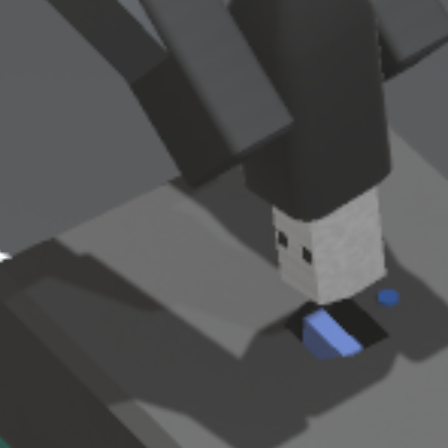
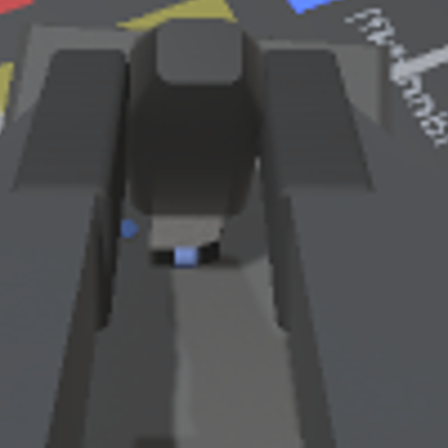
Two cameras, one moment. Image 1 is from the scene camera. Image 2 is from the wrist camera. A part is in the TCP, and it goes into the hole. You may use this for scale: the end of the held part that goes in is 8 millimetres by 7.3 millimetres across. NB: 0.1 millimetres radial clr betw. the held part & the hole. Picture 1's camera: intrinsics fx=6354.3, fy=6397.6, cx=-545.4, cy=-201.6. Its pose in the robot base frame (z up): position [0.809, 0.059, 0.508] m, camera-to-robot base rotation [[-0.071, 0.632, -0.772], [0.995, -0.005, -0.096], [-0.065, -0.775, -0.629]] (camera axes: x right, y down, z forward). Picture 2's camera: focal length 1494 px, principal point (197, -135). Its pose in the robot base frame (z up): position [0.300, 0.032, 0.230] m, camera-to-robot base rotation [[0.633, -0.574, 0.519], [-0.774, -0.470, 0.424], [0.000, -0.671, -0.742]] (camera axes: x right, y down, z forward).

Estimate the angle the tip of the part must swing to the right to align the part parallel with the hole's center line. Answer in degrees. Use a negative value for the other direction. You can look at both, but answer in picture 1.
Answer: -7
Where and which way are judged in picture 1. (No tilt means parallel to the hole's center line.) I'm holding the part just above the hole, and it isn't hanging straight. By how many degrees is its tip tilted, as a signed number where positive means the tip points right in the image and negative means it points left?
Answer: 7°
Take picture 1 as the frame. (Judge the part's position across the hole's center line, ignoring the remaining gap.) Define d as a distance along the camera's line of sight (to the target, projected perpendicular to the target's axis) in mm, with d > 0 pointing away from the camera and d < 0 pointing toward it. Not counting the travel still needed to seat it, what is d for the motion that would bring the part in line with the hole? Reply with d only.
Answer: -0.7
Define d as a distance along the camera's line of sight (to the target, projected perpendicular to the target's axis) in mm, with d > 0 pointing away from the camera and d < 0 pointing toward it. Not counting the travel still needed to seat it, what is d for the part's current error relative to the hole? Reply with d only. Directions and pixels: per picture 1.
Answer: 0.7
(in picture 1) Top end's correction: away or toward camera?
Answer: toward
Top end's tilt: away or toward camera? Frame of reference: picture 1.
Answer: away
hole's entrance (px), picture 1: (333, 326)
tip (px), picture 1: (329, 276)
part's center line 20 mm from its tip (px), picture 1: (310, 111)
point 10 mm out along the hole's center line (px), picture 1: (335, 250)
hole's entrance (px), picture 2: (186, 234)
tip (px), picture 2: (185, 214)
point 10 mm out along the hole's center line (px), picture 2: (185, 188)
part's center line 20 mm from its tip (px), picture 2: (192, 136)
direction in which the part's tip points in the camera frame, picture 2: [-0.04, 0.57, 0.82]
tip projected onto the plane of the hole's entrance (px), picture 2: (185, 240)
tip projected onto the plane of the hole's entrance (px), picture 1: (328, 321)
